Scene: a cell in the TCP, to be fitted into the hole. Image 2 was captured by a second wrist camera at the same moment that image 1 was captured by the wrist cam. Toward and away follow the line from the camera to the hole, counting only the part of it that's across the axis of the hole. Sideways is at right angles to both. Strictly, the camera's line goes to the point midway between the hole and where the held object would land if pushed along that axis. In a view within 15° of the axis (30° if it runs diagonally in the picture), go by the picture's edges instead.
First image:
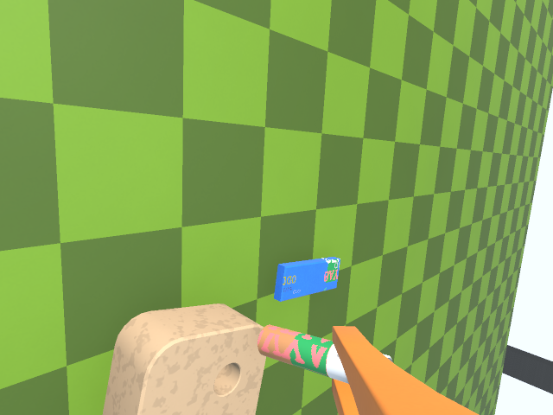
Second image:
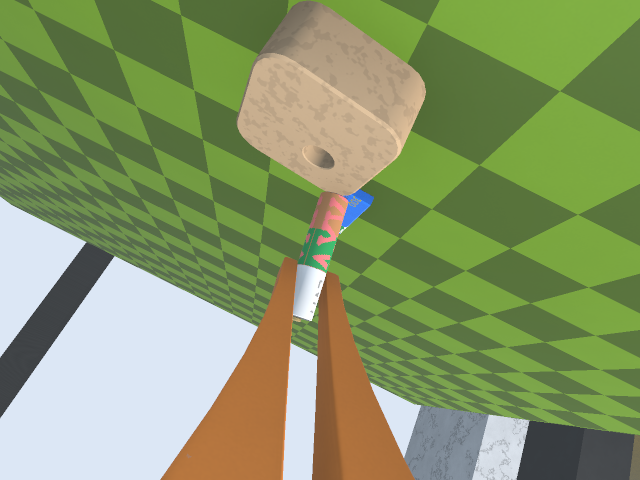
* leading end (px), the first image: [266, 339]
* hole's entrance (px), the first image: [228, 379]
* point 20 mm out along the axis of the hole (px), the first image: [268, 413]
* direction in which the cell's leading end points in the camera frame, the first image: [-0.79, 0.00, 0.61]
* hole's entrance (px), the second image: [318, 157]
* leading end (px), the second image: [334, 197]
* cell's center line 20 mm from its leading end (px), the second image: [317, 249]
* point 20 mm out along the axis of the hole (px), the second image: [291, 207]
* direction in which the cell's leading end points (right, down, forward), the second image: [0.30, -0.93, 0.23]
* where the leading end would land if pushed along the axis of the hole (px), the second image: [337, 191]
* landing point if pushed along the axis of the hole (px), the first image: [261, 336]
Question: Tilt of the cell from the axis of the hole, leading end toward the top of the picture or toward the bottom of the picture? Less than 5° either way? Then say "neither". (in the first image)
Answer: down
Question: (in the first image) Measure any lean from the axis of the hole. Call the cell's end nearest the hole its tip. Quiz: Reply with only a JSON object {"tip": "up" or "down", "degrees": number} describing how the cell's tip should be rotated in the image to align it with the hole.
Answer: {"tip": "up", "degrees": 12}
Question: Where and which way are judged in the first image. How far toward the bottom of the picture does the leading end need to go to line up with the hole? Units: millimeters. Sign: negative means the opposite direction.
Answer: 18
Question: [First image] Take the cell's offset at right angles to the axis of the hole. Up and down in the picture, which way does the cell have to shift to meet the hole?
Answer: Down
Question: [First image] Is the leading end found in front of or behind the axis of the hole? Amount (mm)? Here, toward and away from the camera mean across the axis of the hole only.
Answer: 3 mm behind
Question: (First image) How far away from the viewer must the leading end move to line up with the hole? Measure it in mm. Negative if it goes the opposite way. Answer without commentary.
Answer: -3
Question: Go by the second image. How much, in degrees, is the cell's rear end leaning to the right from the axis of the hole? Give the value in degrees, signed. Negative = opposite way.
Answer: 9
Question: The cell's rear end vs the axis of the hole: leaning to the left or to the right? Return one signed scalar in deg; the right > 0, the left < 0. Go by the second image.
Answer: 9
